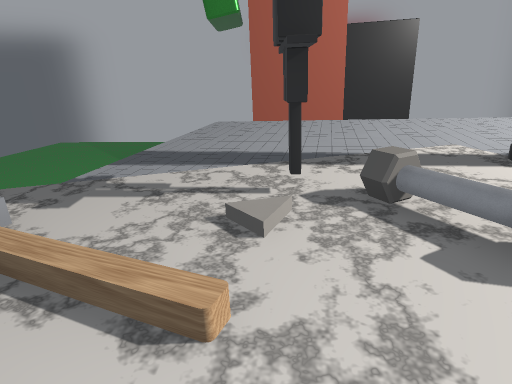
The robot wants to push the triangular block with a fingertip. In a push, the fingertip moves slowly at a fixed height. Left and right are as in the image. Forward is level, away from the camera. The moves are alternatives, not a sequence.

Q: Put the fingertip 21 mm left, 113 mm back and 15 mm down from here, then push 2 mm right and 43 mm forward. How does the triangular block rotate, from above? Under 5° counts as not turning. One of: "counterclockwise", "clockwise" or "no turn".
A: counterclockwise

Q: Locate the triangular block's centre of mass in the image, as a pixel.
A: [260, 213]

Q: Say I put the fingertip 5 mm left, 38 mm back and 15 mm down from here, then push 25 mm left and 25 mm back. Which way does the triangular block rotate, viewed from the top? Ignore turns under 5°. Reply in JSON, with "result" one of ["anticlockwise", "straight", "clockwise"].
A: {"result": "clockwise"}

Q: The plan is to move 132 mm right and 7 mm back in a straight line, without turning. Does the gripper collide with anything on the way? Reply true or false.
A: true

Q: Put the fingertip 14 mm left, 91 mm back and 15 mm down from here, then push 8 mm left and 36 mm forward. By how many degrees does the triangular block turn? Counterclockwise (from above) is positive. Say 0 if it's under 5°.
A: 28
